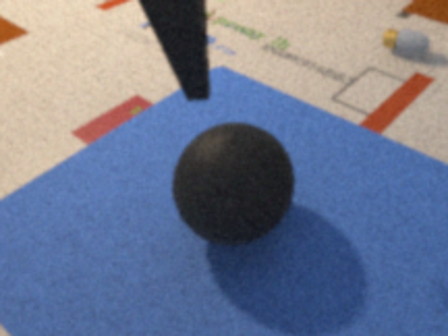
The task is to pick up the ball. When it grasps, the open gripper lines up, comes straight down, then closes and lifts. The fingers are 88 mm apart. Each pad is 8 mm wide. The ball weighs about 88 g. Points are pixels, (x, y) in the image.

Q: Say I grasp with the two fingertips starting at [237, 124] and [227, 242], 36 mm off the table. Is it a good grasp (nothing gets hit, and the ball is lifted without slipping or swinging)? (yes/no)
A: yes
